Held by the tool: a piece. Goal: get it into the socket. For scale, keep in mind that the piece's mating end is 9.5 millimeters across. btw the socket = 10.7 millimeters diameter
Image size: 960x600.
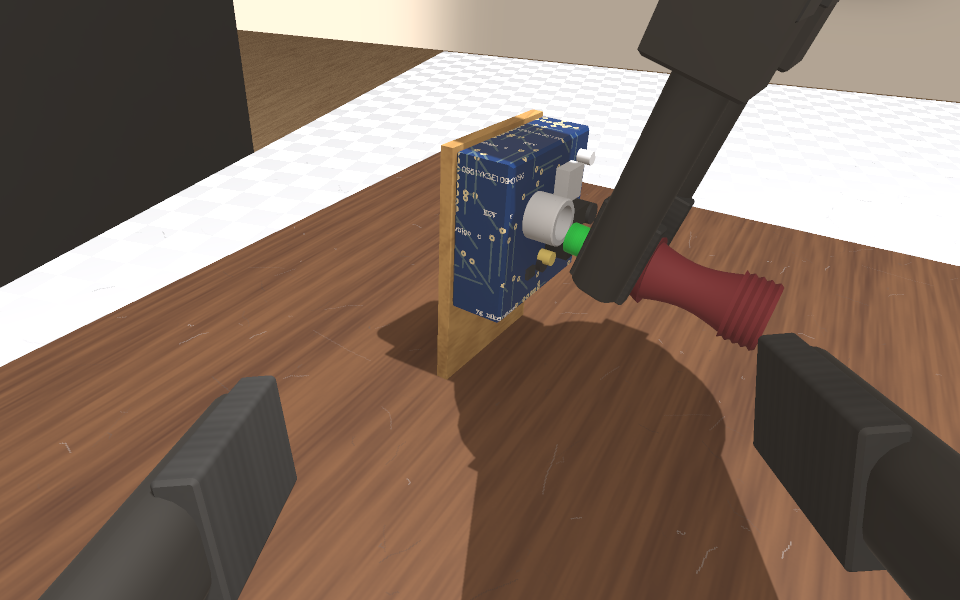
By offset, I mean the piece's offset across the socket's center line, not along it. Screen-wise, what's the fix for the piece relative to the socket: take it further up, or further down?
Take it further up on the screen.
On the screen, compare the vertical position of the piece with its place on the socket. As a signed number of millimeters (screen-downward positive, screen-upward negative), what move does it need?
-3.3 mm
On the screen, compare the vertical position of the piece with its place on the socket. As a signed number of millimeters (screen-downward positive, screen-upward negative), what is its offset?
+3.3 mm
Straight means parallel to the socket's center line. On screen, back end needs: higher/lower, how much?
Higher, 5°
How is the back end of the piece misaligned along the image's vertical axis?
Tilted down
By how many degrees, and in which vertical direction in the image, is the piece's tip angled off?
5° up
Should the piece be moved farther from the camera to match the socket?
No
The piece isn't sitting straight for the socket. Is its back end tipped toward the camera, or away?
Away
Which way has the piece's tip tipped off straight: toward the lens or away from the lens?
Toward the lens, by 4°.
